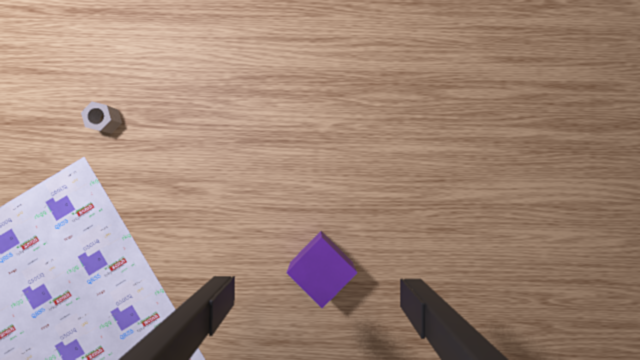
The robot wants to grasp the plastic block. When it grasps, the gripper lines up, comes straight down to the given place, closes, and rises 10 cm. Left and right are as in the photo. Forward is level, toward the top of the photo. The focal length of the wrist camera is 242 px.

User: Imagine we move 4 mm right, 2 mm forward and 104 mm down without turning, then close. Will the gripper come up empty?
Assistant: Yes

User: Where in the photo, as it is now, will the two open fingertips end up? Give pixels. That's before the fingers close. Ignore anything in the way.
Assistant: (276, 241) and (368, 242)

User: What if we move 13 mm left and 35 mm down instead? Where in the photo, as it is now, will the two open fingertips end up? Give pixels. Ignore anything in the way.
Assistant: (233, 267) and (363, 269)

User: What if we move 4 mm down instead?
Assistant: (237, 287) and (397, 289)

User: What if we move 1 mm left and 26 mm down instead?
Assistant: (247, 272) and (384, 274)

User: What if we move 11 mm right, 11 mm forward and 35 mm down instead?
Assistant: (268, 252) and (398, 253)

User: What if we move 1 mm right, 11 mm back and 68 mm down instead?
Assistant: (264, 267) and (373, 269)

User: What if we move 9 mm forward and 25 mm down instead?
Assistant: (248, 258) and (386, 260)
